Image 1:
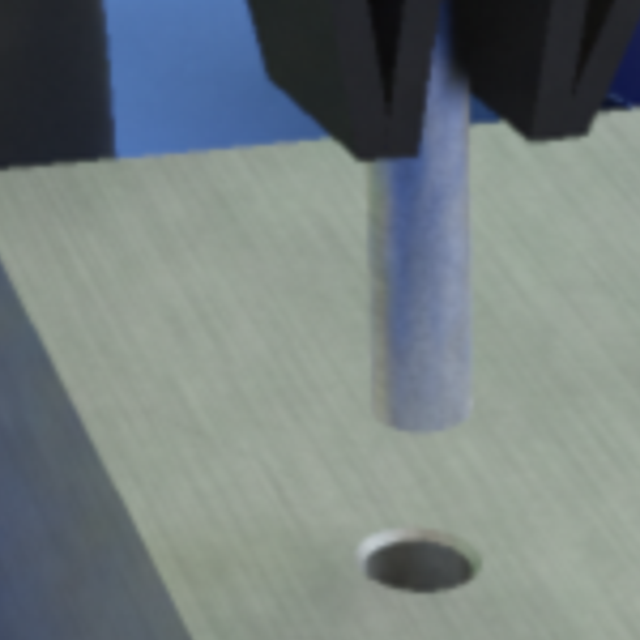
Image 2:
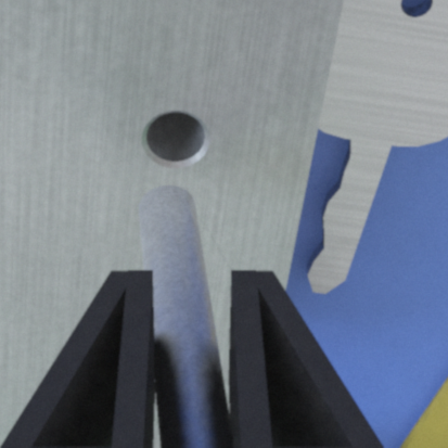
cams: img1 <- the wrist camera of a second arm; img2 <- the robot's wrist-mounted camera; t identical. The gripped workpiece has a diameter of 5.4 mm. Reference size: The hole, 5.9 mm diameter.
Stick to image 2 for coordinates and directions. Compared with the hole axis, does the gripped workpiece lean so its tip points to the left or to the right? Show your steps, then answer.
Tip at (167, 208)
20 mm back along its center line: (186, 359)
If it were straight, that would be at (171, 355)
The difference has a component of 14.7 px to the right
At about 12.44 px/mm, that's 14.7 / 12.44 = 1.2 mm
Its tail end leans asin(1.2 / 20) = 3° that way, so its tip points to the left
=> Left

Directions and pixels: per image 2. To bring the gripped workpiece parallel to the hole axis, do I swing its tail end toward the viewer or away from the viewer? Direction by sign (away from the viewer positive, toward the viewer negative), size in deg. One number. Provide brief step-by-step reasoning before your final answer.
If it were straight, the gripped workpiece would be seen about 36° from end-on
It's seen about 38° from end-on
Its tail end leans 38 - 36 = 2° away from the viewer, so its tip points toward the viewer
=> -2

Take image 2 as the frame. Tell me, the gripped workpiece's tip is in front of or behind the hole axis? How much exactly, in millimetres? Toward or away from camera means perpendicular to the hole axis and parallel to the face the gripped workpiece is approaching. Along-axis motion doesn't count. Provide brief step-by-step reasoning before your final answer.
Image 2: tip at (167, 208), hole at (175, 139)
Image 1: tip at (421, 408), hole at (418, 559)
Let g be the gap along the axis, d the offset away from image 2's camera, and s the offset to the right in image 2
s ≈ -1.1 mm
In image 2 it looks 6.5 mm out along the axis: 0.54 g + 0.84 d + 0.01 s = 6.5
In image 1 it looks 8.2 mm out along the axis: 0.86 g + 0.45 d - 0.24 s = 8.2
Solving: g = 7.8 mm, d = 2.7 mm
=> Behind, 2.7 mm
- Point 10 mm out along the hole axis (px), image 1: (428, 397)
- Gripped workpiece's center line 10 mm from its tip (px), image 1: (418, 241)
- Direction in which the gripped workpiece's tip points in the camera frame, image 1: [0.04, 0.87, 0.49]
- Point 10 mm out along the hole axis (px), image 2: (178, 198)
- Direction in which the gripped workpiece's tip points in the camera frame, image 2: [-0.10, -0.56, 0.83]
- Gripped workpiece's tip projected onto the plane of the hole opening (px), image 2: (165, 163)
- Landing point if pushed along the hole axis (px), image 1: (414, 531)
